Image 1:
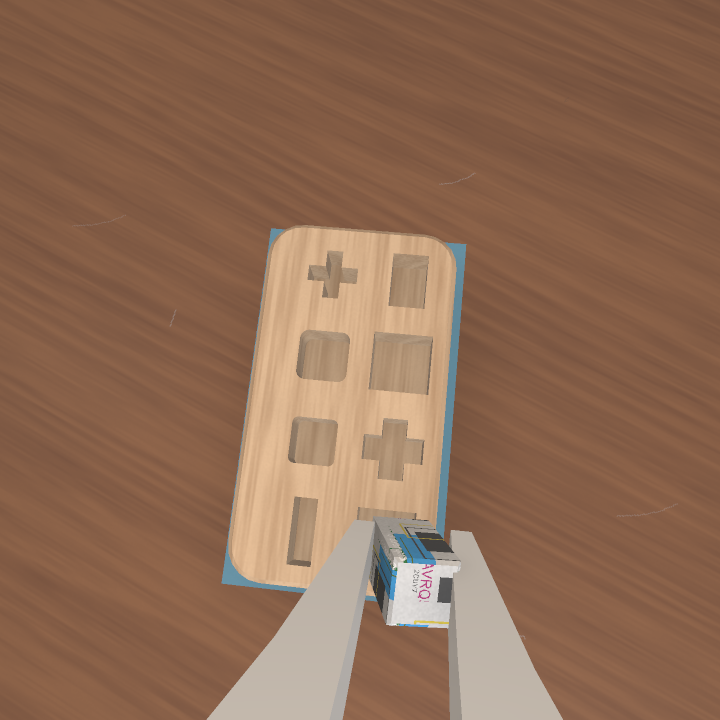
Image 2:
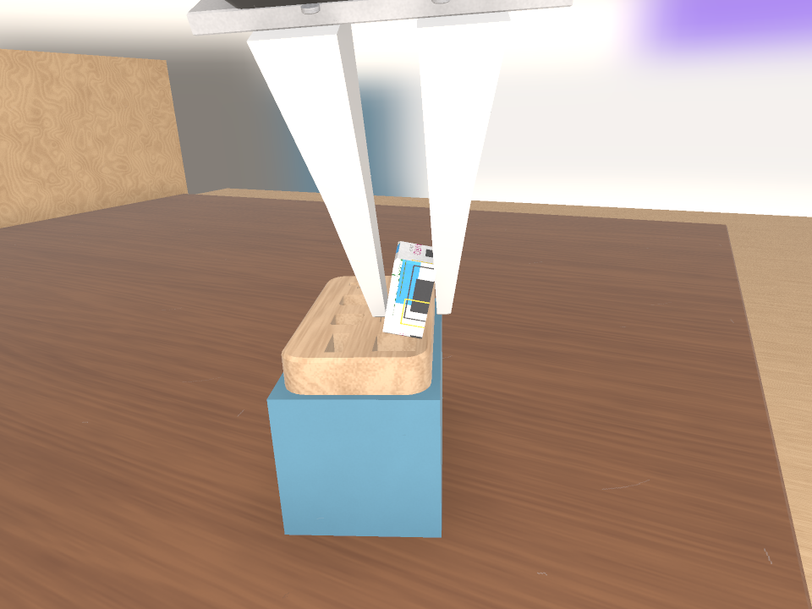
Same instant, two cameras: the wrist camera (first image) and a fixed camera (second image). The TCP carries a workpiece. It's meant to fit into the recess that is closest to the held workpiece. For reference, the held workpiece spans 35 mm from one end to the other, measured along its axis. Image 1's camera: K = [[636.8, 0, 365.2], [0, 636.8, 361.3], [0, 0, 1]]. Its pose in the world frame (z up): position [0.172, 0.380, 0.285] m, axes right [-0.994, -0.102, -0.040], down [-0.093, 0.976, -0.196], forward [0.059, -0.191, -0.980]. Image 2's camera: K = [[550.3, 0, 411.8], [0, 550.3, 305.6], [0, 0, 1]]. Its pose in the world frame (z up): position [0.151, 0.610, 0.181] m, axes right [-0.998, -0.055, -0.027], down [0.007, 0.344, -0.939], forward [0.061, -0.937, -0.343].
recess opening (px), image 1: [384, 540]
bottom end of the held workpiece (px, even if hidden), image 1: [397, 545]
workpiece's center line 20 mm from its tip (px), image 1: [411, 570]
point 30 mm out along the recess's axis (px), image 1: [383, 549]
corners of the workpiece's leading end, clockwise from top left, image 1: [375, 518], [424, 522], [418, 571], [369, 568]
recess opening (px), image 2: [395, 342]
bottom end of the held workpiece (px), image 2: [403, 325]
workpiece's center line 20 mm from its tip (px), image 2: [411, 285]
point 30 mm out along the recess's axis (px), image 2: [392, 275]
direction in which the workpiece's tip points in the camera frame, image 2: [-0.16, 0.82, 0.55]
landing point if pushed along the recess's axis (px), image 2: [404, 342]
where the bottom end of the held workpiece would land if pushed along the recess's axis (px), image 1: [396, 542]
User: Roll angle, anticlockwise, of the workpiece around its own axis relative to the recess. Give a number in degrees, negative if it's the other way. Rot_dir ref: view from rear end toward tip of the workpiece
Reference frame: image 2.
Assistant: 0
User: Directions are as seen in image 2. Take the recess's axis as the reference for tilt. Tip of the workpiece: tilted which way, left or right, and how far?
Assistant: 10° to the left
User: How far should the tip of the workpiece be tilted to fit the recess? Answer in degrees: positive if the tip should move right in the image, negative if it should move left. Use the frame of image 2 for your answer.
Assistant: +10°
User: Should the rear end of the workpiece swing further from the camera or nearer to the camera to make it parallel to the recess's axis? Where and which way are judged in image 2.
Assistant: further
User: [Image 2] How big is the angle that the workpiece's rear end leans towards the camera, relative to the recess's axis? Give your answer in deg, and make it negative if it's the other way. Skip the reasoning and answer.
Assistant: 14
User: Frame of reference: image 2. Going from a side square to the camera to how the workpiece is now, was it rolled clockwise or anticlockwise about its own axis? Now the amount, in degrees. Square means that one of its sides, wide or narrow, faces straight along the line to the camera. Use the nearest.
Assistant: 1° anticlockwise
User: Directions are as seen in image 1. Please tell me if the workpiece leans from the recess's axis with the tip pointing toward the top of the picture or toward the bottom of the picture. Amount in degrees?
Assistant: 14° up
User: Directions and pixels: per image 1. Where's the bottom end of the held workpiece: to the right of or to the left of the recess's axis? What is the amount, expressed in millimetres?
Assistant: 3.8 mm right
